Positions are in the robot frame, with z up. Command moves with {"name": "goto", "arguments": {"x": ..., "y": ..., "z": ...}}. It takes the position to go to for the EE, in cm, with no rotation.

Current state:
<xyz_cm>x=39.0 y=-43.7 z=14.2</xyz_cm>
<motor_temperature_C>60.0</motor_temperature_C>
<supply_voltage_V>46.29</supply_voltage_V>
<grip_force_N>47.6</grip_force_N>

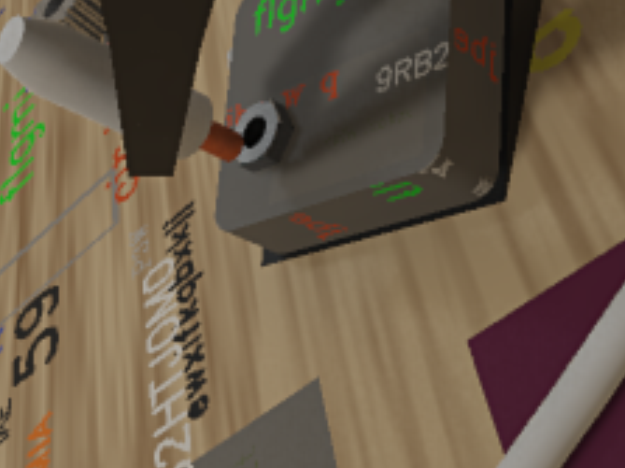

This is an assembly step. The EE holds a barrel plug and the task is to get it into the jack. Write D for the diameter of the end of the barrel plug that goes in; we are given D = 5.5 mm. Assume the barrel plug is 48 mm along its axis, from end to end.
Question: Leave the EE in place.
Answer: {"name": "goto", "arguments": {"x": 39.0, "y": -43.7, "z": 14.2}}
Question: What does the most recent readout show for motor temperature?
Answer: 60.0 C
